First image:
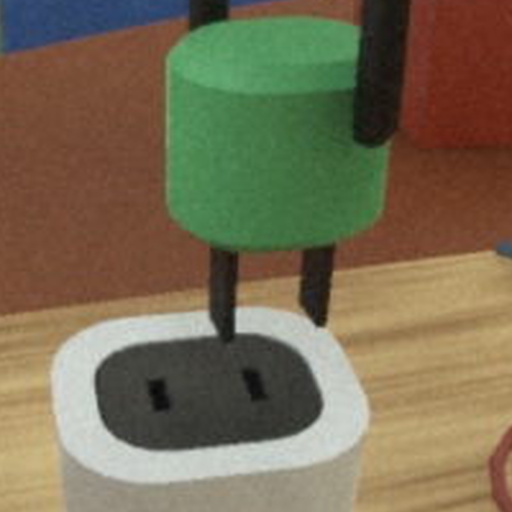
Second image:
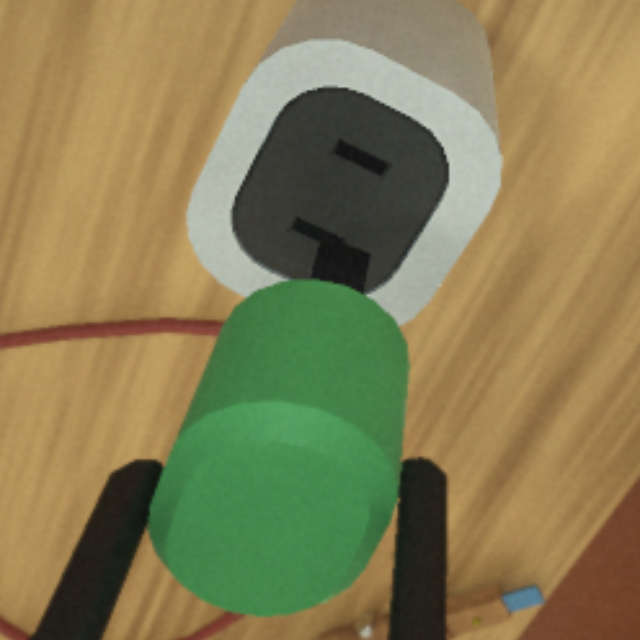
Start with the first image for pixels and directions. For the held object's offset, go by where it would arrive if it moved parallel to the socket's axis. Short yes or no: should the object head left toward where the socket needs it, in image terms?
Yes
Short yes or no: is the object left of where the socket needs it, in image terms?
No
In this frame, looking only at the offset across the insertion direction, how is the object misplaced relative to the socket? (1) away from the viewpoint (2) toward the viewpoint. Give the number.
1
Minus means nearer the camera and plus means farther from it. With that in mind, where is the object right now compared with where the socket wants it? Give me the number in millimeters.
+5.5 mm
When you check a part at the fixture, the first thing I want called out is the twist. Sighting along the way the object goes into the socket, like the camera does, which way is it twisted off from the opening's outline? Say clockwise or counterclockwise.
counterclockwise
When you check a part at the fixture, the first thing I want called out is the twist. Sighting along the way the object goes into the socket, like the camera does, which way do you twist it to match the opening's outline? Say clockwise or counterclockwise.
clockwise
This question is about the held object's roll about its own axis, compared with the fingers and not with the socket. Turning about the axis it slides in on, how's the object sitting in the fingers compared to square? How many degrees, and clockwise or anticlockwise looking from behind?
23 degrees clockwise
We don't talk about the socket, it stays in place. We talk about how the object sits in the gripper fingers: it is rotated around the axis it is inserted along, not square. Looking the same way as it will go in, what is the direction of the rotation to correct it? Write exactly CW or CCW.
CCW
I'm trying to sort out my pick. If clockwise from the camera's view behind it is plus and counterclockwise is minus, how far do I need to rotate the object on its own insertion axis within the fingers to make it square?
-23°
